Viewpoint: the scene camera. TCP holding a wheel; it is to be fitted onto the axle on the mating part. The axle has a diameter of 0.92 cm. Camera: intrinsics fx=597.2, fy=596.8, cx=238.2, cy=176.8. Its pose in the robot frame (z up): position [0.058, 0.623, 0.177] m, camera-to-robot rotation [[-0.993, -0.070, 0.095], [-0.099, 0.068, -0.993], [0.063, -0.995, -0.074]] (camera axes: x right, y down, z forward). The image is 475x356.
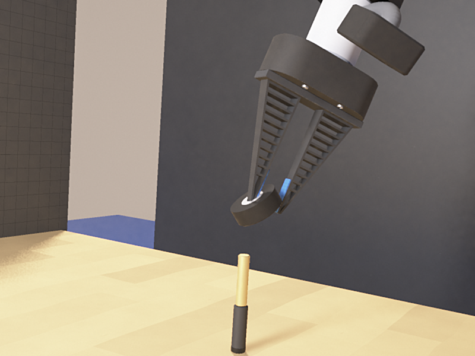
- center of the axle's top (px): (244,254)
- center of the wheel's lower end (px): (260,212)
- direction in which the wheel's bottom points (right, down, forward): [0.48, 0.83, 0.27]
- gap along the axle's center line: 36.6 mm
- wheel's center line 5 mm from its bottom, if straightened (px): (260,205)
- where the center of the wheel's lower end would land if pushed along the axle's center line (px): (257,258)
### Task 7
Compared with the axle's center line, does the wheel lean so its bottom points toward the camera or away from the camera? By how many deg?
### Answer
away, 15°
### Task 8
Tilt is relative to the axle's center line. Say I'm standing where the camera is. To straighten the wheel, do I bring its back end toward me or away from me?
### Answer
Away
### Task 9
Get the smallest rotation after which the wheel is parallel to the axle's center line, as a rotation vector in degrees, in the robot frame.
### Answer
[16, -31, 0]
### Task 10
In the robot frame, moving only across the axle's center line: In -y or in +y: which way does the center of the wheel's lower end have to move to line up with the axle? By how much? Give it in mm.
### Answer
Unclear from this view: probably between 18.0 mm -y and 2.0 mm -y. I'd look again from closer, or from another side.
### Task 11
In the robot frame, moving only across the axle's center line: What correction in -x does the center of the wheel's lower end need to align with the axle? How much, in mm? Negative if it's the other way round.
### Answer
-11.1
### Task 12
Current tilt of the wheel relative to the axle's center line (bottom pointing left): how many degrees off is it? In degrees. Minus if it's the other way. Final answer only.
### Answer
-32
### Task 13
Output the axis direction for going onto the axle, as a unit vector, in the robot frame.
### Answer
[0.00, 0.00, -1.00]
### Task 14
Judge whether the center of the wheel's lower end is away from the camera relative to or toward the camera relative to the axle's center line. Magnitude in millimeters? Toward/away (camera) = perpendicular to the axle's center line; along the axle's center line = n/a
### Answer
Hard to tell from this view: probably between 17.0 mm toward and 1.0 mm toward. I'd look again from closer, or from another side.
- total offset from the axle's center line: 14.3 mm
